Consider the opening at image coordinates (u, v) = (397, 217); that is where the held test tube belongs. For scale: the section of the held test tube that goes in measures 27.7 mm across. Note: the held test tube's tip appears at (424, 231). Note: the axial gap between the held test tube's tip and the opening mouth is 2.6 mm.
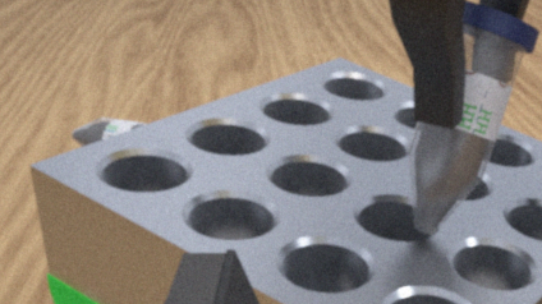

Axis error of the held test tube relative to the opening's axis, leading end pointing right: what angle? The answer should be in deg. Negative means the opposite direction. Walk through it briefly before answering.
Leading end at (424, 231)
50 mm back along its center line: (468, 96)
If it were straight, that would be at (445, 102)
The difference has a component of 23.0 px right
At about 2.99 px/mm, that's 23.0 / 2.99 = 7.7 mm
Its rear end leans asin(7.7 / 50) = 9° that way, so its leading end points left
Answer: -9
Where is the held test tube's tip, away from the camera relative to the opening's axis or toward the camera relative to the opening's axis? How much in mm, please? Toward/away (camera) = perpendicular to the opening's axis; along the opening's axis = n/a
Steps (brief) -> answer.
Leading end at (424, 231), opening at (397, 217)
Gap along the axis ≈ 2.6 mm
Pushed straight in, it lands at (423, 237)
Its miss has a component of 16.2 px toward the camera
Scale that way ≈ 1.44 px/mm
Offset = 16.2 / 1.44 = 11.2 mm
Answer: Toward, 11.2 mm
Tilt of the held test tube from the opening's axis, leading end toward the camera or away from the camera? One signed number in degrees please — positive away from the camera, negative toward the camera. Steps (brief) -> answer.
If it were straight, the held test tube would be seen about 58° from end-on
It's seen about 82° from end-on
Its rear end leans 82 - 58 = 24° away from the camera, so its leading end points toward the camera
Answer: -24
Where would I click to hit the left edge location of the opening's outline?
(359, 210)
